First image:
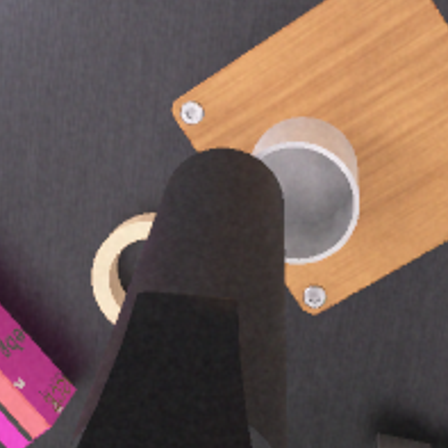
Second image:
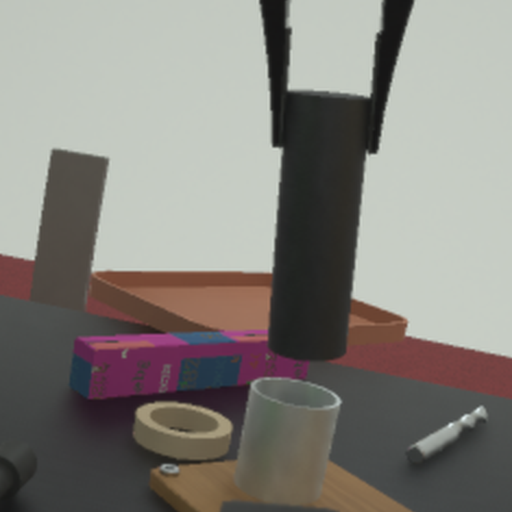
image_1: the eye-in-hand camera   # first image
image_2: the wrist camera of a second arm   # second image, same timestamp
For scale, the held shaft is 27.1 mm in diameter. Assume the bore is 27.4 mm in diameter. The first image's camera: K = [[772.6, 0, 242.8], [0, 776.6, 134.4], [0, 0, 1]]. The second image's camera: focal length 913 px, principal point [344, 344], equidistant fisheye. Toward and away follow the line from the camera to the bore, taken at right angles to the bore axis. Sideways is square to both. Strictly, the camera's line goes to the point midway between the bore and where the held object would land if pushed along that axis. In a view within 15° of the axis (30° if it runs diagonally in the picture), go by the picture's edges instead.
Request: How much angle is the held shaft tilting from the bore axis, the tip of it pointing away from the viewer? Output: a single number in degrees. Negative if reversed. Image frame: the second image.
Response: 6

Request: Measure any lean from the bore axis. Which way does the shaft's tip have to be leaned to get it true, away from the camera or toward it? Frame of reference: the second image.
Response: Toward

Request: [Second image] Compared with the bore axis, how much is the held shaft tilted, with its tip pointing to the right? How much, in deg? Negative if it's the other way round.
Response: 6

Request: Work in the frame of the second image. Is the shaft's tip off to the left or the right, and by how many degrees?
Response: The right, 6°

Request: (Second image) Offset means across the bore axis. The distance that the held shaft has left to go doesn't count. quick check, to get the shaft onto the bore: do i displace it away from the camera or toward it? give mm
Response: toward the camera, 15.6 mm

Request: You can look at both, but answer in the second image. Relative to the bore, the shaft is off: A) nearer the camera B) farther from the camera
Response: B
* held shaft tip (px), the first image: [223, 205]
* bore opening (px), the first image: [295, 203]
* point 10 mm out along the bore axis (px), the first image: [292, 216]
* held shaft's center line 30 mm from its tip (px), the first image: [212, 268]
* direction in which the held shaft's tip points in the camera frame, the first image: [0.04, -0.31, 0.95]
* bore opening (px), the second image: [296, 392]
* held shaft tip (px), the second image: [306, 347]
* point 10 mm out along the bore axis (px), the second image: [301, 364]
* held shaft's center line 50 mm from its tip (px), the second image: [319, 203]
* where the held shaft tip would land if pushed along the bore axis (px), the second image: [300, 380]
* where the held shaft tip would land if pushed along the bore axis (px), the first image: [231, 191]

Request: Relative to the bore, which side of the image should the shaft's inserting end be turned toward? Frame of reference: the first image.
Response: Right

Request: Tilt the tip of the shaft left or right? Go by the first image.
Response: Right
